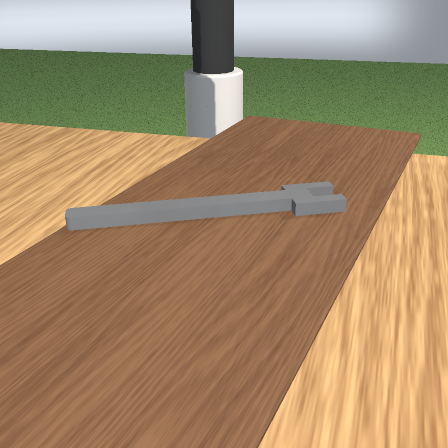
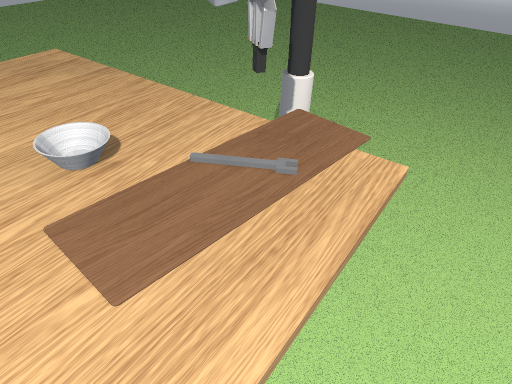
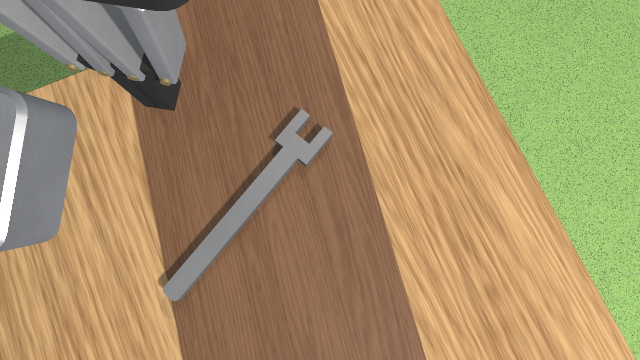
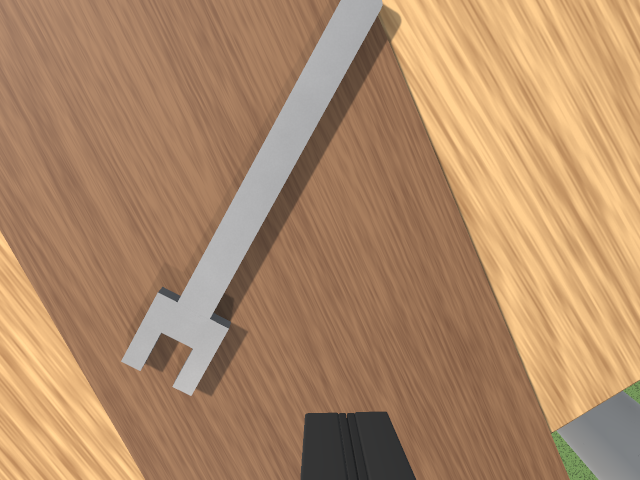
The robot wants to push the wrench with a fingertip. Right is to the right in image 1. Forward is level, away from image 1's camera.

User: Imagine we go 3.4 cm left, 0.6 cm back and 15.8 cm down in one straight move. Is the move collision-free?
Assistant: Yes
